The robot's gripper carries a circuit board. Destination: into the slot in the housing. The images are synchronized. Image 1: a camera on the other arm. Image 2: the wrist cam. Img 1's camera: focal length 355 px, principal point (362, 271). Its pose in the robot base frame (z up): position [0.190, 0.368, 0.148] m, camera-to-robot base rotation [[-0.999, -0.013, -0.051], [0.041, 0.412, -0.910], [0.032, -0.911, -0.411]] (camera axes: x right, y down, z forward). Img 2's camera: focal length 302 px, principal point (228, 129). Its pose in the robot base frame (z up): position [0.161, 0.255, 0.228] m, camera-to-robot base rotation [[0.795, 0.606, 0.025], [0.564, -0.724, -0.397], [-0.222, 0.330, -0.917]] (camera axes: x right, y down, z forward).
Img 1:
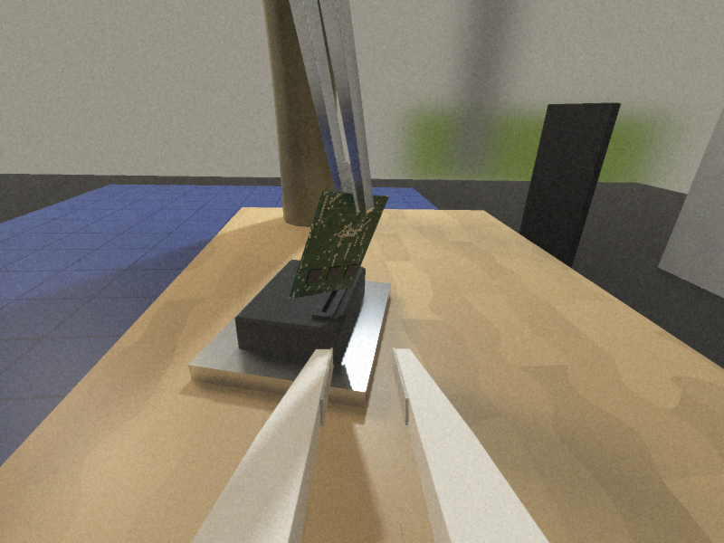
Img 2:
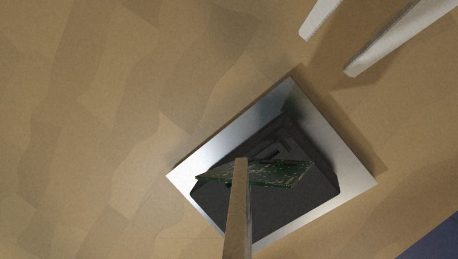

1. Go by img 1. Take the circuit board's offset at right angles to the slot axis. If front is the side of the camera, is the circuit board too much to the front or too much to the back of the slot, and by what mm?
Too much to the front, 22.1 mm.

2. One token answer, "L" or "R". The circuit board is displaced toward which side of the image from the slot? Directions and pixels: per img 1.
L

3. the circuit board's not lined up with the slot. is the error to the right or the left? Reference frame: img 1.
to the left

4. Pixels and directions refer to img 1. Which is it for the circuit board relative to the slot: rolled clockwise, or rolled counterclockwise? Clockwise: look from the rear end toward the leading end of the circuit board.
Clockwise

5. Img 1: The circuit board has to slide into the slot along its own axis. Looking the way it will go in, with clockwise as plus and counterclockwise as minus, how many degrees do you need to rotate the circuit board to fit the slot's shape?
-37°

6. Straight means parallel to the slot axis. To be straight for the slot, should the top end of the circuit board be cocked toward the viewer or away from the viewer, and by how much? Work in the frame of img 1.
Away from the viewer, 6°

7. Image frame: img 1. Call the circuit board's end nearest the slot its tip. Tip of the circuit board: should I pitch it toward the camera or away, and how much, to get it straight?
Toward, 6°

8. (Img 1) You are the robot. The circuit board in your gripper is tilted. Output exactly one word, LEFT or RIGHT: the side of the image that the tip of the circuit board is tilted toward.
LEFT

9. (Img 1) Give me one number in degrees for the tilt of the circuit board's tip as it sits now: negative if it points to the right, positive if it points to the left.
+18°
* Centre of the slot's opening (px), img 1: (333, 293)
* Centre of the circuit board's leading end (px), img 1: (322, 292)
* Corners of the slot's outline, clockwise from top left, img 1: (339, 278), (344, 278), (326, 312), (320, 311)
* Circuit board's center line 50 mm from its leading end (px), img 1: (350, 216)
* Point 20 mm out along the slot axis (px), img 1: (333, 266)
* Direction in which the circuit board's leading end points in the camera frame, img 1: [-0.34, 0.82, 0.45]
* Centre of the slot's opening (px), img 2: (251, 169)
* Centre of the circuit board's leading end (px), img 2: (276, 160)
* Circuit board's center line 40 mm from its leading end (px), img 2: (256, 172)
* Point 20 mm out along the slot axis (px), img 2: (246, 183)
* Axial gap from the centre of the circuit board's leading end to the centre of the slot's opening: 12.7 mm
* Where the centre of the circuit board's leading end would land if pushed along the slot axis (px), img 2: (277, 152)
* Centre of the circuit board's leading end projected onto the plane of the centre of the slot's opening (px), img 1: (322, 310)

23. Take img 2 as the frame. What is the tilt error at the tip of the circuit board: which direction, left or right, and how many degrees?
Right, 14°

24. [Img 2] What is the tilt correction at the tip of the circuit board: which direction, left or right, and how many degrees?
Left, 14°

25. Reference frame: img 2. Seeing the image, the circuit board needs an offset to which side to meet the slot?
The left

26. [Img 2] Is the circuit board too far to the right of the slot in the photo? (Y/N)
Y
